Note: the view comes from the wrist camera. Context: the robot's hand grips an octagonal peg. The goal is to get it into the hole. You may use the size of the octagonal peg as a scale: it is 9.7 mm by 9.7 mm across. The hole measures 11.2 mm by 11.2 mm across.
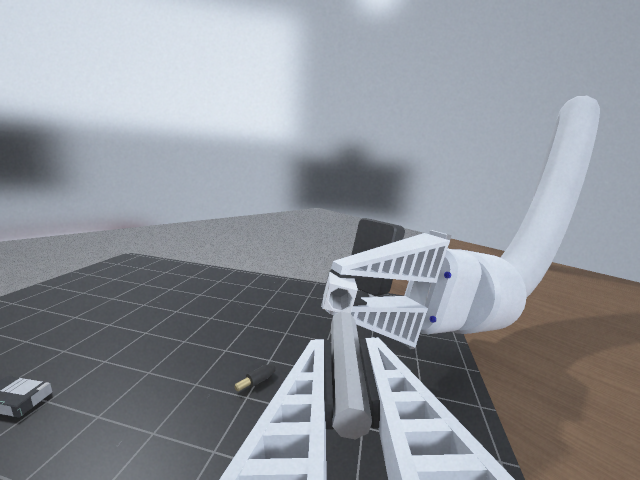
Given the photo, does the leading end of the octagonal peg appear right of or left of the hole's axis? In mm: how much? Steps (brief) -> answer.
Leading end at (343, 322), hole at (340, 299)
Gap along the axis ≈ 26.8 mm
Pushed straight in, it lands at (340, 300)
Its miss has a component of 0.8 px right
Scale that way ≈ 1.93 px/mm
Offset = 0.8 / 1.93 = 0.4 mm
Answer: right, 0.4 mm
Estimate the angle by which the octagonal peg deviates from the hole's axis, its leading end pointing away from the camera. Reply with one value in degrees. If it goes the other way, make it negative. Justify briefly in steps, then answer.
Leading end at (343, 322)
30 mm back along its center line: (347, 371)
If it were straight, that would be at (347, 361)
The difference has a component of 9.8 px away from the camera
At about 2.84 px/mm, that's 9.8 / 2.84 = 3.5 mm
Its rear end leans asin(3.5 / 30) = 7° that way, so its leading end points towards the camera
Answer: -7
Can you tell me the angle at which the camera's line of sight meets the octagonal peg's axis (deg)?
31°
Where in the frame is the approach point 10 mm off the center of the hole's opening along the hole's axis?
(340, 306)
